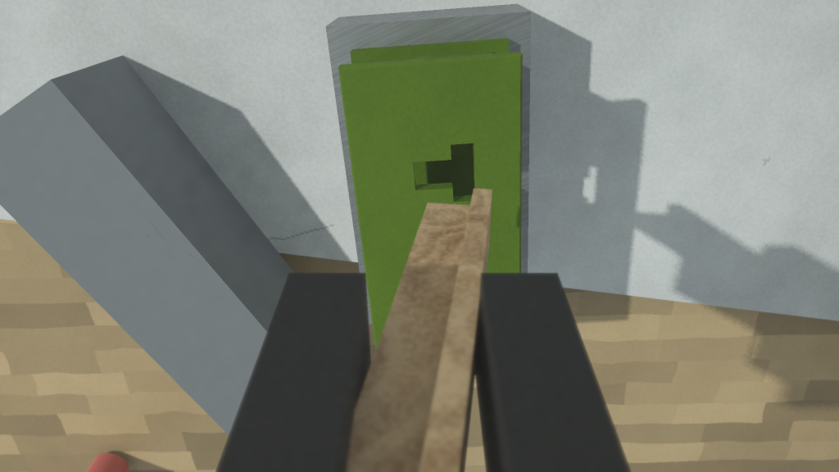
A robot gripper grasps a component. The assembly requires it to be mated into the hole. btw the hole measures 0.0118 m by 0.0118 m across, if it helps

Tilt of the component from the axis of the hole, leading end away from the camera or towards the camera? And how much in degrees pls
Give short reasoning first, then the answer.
If it were straight, the component would be seen about 25° from end-on
It's seen about 27° from end-on
Its tail end leans 27 - 25 = 2° away from the camera, so its leading end points towards the camera
So: 2° towards
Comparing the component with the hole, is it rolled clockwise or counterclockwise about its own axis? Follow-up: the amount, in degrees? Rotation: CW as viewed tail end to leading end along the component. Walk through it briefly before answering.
Across its leading end, its midline runs from (427, 213) to (490, 218)
Matched to the hole, that would run from (427, 215) to (490, 216)
So it's rolled about 4° clockwise
So: 4° clockwise
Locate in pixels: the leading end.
(459, 216)
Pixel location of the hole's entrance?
(444, 174)
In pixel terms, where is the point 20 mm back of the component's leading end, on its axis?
(444, 282)
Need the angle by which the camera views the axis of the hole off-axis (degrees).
20
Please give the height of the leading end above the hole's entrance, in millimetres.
19.1
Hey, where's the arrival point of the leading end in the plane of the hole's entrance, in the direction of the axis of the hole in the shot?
(453, 175)
